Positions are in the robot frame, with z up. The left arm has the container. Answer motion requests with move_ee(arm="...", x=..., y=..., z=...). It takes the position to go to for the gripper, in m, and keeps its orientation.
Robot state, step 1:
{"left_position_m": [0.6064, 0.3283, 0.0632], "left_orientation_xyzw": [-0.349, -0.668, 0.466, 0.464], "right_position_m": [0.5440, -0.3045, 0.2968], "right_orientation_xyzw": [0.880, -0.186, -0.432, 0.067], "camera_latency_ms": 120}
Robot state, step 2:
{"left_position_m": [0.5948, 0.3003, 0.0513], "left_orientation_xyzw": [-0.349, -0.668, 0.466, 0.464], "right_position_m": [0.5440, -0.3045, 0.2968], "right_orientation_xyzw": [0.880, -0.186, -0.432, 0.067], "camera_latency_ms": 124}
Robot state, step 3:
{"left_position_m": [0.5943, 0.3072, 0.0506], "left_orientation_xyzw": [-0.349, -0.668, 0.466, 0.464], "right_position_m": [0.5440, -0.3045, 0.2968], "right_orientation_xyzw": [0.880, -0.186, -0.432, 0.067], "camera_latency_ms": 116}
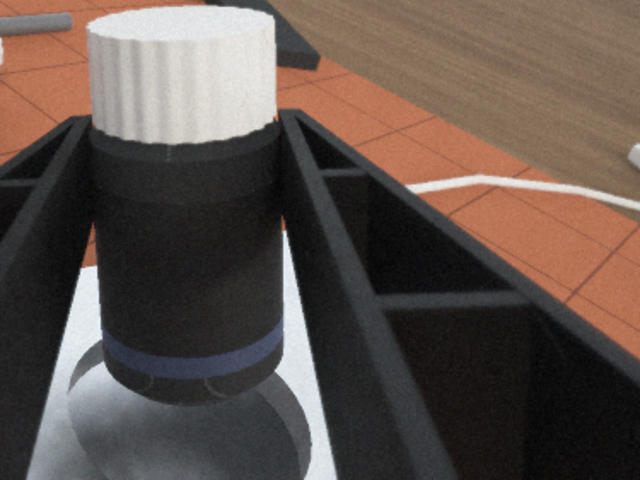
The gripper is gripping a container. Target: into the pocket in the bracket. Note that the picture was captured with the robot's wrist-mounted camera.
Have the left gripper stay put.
move_ee(arm="left", x=0.5943, y=0.3072, z=0.0506)
